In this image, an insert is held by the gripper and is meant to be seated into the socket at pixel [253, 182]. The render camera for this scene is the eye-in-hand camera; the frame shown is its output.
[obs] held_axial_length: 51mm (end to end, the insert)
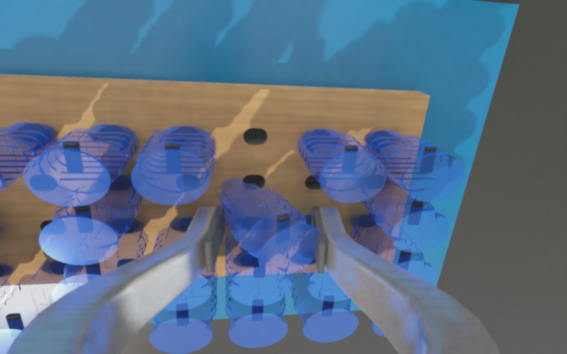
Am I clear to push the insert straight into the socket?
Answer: No. Swing the insert's tail end 20° left, pivoting on its tip. Turn it 2° clockwise, as seen from its tail end. Shift the insert 9.4 mm right and 2.3 mm away from the camera. Then slide it straight in.
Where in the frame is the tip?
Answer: [231, 185]
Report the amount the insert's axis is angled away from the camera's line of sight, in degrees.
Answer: 31
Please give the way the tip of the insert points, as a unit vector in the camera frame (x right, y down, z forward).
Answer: [-0.47, -0.35, 0.81]
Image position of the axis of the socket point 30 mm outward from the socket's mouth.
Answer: [259, 217]
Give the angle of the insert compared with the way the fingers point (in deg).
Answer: 28
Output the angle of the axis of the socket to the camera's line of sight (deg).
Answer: 25
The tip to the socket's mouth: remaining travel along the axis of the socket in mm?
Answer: 5.9 mm
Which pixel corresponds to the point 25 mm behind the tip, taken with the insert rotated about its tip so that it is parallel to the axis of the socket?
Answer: [233, 216]
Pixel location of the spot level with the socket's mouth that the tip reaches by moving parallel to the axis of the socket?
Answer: [231, 179]
